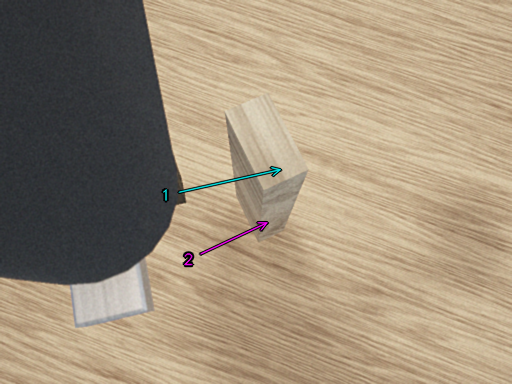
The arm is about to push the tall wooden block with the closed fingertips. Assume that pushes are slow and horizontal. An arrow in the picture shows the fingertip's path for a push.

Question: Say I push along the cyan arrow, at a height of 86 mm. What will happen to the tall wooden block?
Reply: It starts to tip over.
